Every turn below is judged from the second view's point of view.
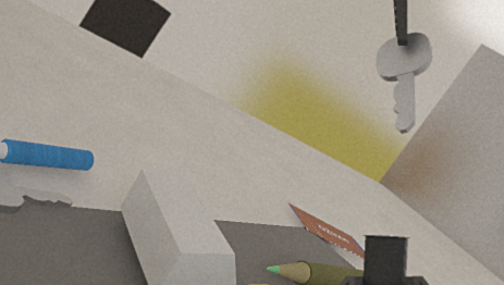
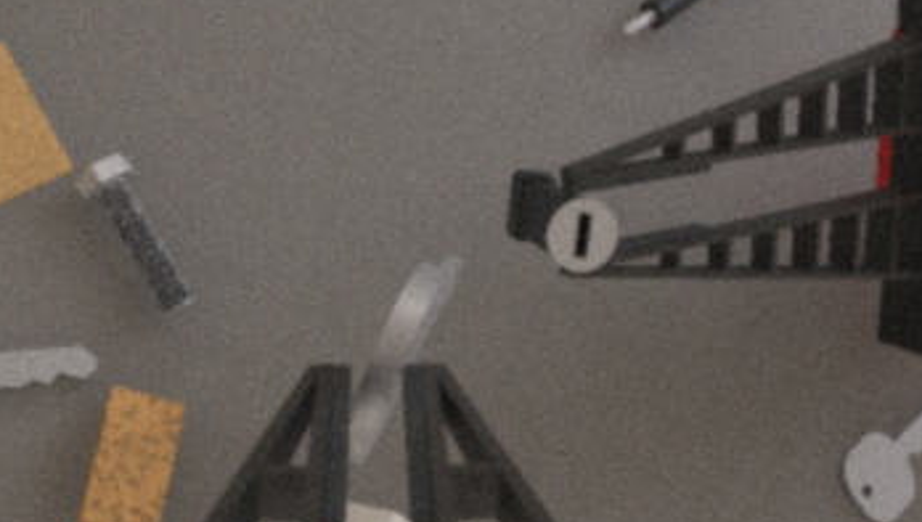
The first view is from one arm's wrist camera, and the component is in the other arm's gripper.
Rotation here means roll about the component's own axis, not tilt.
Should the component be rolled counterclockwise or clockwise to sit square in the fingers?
Counterclockwise

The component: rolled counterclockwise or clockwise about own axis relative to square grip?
Clockwise
